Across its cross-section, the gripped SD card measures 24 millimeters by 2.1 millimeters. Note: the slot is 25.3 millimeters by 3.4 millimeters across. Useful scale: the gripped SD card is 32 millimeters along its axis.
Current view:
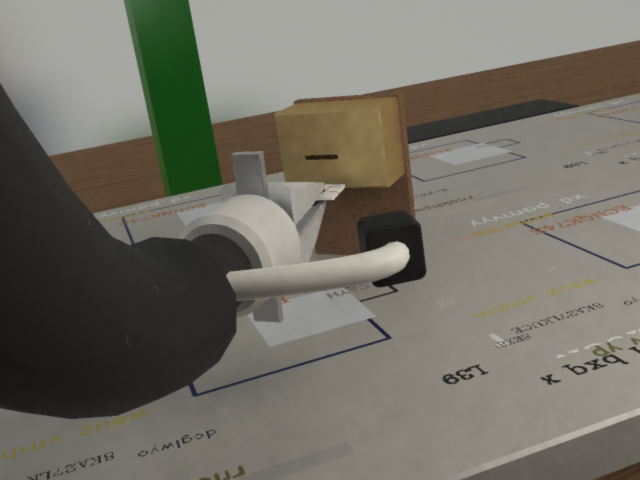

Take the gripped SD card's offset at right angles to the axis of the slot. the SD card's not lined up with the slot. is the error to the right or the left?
to the right

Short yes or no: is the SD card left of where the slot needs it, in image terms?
No

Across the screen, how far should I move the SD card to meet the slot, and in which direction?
9 mm to the left

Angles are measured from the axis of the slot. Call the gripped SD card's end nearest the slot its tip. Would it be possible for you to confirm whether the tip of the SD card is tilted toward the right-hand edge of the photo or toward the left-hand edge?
It is tilted toward the left-hand edge.

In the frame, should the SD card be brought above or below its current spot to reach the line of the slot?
Above

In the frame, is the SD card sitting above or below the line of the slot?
Below

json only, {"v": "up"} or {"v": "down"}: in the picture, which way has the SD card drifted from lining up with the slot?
{"v": "down"}
